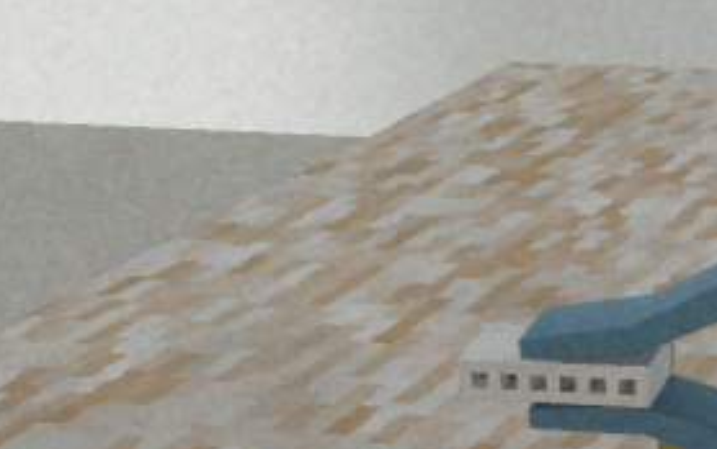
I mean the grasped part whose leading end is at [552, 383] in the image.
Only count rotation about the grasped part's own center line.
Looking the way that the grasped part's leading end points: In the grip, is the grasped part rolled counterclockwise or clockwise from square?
Counterclockwise
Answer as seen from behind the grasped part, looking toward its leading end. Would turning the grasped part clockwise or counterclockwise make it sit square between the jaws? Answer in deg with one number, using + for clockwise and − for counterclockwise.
4
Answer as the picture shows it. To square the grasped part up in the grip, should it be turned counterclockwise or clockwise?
Counterclockwise
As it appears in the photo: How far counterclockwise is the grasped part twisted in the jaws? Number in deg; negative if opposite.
-4
